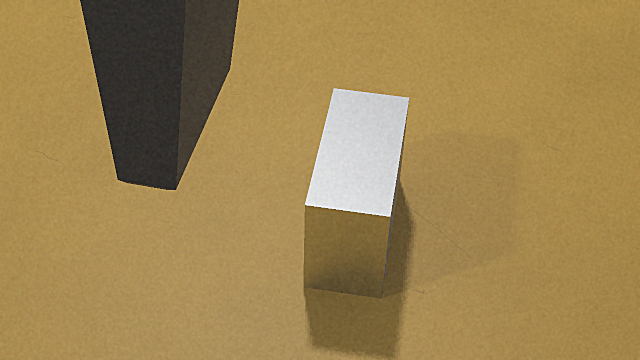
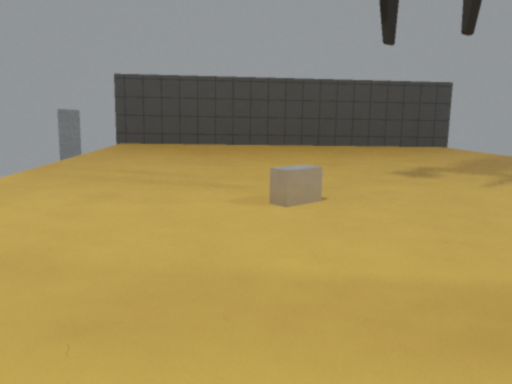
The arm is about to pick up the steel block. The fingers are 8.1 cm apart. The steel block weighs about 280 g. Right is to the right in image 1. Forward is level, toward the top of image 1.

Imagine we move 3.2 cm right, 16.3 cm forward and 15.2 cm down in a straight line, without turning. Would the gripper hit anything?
Yes
